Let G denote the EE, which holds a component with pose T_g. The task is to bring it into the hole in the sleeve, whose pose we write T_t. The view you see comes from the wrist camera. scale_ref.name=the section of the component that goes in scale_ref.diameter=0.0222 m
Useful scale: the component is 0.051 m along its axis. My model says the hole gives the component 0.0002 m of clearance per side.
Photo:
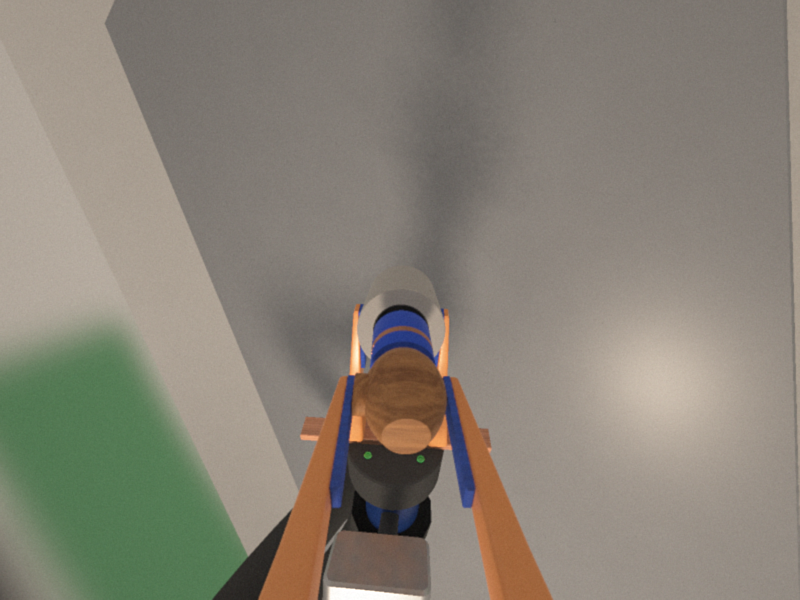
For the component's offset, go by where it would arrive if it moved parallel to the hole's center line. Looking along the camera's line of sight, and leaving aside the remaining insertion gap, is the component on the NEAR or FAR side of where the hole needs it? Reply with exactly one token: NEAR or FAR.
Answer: NEAR
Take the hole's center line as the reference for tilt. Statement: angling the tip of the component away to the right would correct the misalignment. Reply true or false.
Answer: true
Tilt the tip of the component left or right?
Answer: Right
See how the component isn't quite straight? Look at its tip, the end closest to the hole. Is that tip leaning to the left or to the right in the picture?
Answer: Left
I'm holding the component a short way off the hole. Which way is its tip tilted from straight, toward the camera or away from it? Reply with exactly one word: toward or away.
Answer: toward
